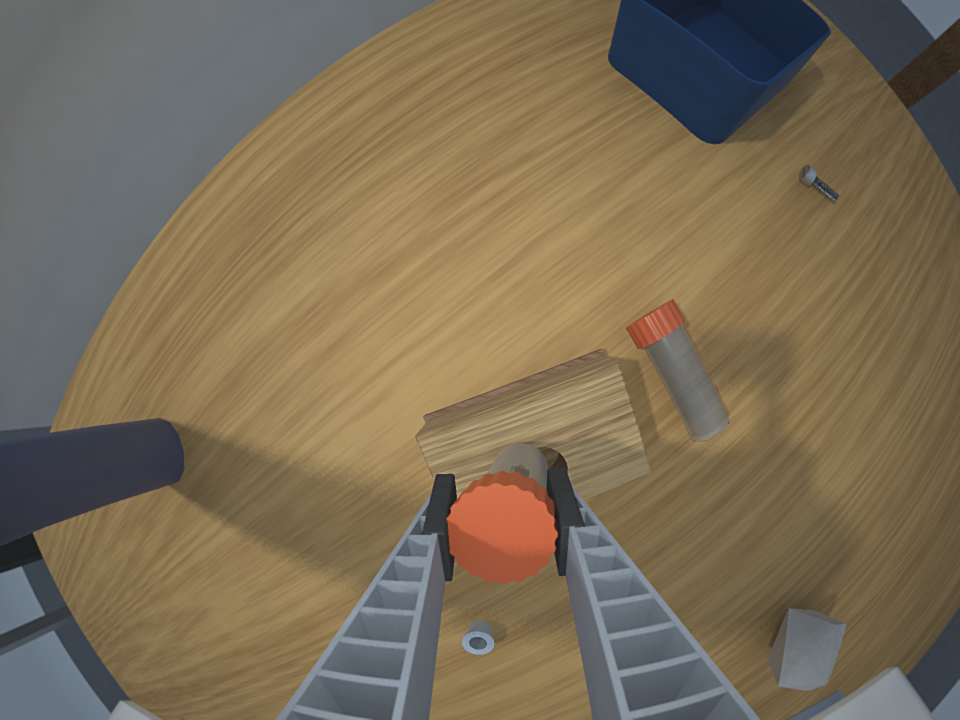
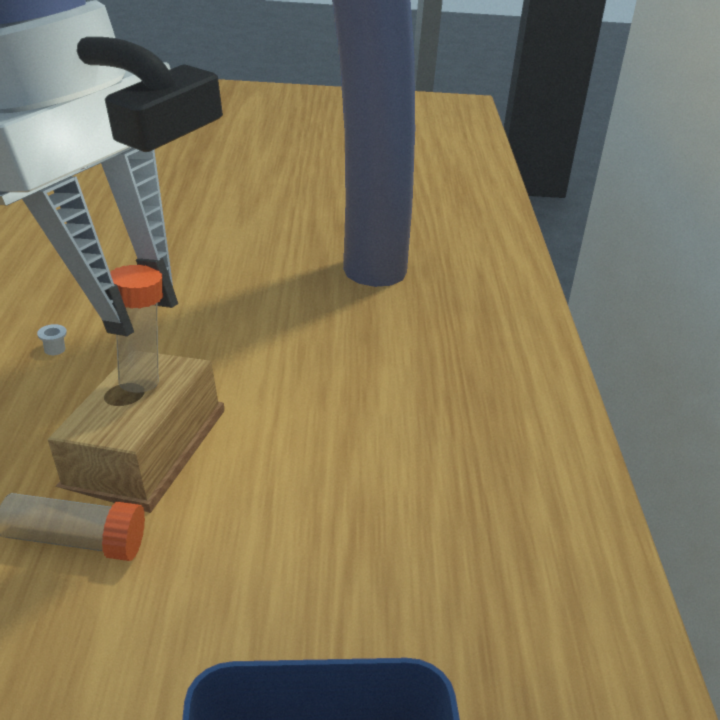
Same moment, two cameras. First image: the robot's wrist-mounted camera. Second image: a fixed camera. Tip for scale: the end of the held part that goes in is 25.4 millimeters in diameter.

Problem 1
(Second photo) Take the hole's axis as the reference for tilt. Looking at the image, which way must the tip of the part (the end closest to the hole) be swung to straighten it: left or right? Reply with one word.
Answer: right
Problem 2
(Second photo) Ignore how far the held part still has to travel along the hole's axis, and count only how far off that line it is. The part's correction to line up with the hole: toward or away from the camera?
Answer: Toward
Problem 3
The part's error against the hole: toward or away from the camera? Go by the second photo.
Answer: Away
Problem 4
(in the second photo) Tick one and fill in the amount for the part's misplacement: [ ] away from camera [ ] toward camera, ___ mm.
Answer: Away from camera, 2.5 mm
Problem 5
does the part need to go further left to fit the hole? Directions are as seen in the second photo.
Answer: yes
